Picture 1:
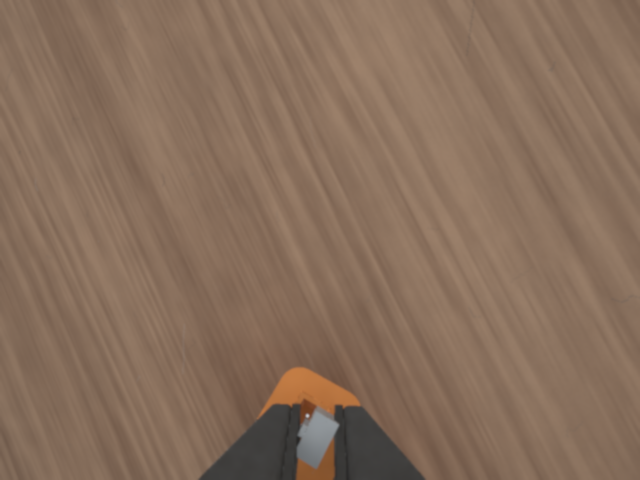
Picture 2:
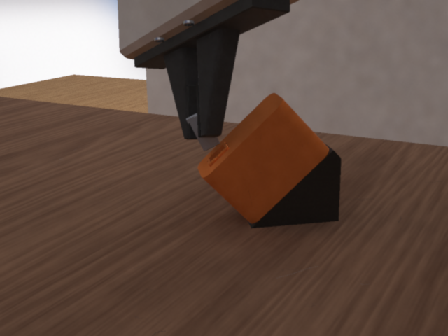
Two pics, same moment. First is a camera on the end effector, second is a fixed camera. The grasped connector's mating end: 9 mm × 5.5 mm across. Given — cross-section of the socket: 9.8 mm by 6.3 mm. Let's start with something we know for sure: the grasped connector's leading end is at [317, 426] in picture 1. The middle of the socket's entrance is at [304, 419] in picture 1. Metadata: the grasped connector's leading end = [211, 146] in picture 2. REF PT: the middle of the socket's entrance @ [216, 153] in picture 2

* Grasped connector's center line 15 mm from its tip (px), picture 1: [316, 437]
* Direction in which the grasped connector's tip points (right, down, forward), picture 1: [0.02, 0.26, 0.97]
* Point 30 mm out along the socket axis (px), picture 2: [173, 111]
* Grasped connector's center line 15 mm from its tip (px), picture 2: [198, 120]
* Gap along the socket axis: 3 mm
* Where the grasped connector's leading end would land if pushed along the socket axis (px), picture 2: [215, 150]
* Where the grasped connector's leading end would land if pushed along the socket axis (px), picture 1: [317, 428]
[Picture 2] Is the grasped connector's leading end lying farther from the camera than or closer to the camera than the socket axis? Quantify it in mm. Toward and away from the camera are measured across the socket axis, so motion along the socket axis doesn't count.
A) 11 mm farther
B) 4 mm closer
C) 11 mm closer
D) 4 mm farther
D
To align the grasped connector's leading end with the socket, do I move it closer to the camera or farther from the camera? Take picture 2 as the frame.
Closer
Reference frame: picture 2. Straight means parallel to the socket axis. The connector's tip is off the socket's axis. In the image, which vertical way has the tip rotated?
Down
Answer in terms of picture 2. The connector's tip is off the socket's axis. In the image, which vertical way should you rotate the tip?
Up
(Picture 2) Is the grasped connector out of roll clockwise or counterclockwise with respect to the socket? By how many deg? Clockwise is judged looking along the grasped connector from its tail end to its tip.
0 deg
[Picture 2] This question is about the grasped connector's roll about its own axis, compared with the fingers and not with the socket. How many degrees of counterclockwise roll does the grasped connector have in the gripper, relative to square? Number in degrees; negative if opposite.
-28
